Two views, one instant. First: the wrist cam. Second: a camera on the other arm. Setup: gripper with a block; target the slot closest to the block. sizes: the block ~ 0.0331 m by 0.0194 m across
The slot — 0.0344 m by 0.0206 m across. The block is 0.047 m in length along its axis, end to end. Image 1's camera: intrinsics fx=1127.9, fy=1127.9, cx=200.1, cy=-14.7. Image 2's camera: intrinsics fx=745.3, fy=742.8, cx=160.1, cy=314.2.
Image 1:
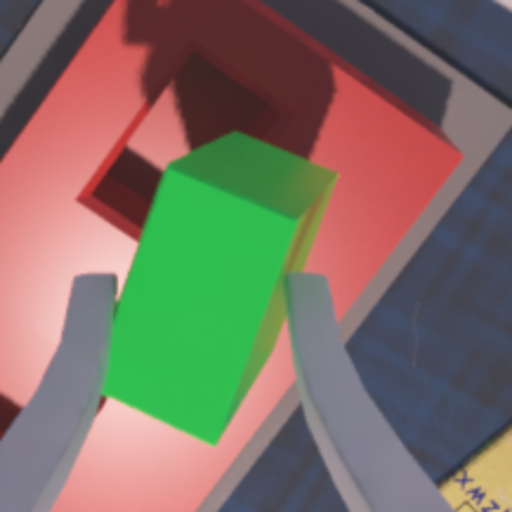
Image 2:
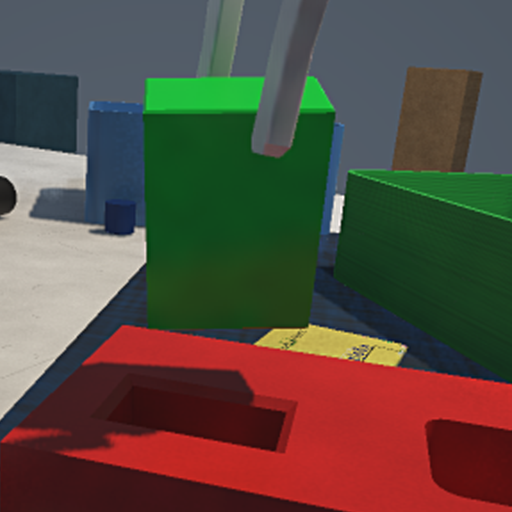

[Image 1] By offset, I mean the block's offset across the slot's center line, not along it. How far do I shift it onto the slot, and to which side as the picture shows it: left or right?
11.9 mm to the left
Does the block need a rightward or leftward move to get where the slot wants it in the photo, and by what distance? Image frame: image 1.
Leftward, 11.9 mm
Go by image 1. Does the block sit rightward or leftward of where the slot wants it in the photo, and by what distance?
Rightward, 11.9 mm
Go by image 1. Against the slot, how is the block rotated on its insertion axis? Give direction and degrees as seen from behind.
Anticlockwise 16°
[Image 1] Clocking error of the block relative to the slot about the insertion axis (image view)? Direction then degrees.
CCW 16 deg
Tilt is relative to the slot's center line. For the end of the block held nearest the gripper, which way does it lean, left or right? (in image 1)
left
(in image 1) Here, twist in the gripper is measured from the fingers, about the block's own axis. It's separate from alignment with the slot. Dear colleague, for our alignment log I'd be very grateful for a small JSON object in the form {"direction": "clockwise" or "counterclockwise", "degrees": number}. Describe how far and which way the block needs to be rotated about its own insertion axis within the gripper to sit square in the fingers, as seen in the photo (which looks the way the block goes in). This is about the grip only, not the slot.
{"direction": "counterclockwise", "degrees": 20}
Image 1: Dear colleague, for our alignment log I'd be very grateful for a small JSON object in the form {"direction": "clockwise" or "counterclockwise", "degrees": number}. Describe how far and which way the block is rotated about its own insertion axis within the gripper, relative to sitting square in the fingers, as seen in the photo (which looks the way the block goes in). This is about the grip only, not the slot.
{"direction": "clockwise", "degrees": 20}
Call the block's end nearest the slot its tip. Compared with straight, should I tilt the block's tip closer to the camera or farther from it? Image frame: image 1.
Closer to the camera.
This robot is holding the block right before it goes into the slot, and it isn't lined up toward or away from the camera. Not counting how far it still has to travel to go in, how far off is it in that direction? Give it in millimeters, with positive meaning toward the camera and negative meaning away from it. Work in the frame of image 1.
-10.3 mm
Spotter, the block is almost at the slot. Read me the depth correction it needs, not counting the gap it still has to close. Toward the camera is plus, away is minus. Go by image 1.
+10.3 mm
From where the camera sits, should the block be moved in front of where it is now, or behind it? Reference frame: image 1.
in front
